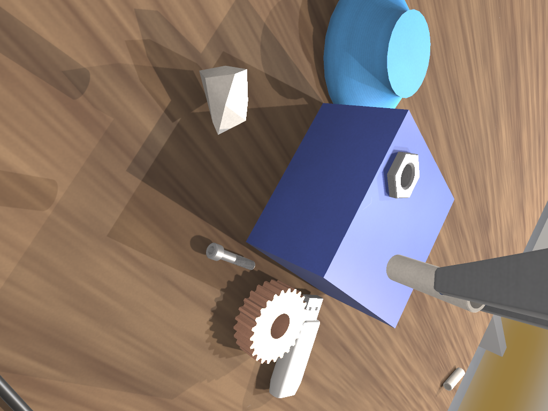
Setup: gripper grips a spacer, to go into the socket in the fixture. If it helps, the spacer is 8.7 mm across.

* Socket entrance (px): (407, 176)
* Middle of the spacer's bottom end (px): (396, 267)
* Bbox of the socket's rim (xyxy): [401, 164, 414, 187]
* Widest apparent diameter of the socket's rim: 24 px
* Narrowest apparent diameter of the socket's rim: 11 px
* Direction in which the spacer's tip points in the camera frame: [-0.44, -0.12, 0.89]
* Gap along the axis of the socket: 16.5 mm
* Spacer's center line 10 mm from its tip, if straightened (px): (425, 278)
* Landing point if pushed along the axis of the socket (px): (354, 251)
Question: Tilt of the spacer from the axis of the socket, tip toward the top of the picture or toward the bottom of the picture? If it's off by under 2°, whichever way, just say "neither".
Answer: Down
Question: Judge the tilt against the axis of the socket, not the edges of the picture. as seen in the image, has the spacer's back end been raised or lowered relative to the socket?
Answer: it's been raised.
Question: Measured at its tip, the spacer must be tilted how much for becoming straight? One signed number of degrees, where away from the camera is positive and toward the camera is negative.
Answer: -19°
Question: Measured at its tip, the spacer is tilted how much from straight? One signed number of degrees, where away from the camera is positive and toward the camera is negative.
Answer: +19°
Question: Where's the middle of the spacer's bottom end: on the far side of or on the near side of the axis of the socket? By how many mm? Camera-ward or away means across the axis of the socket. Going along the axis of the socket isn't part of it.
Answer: Near side, 21.8 mm
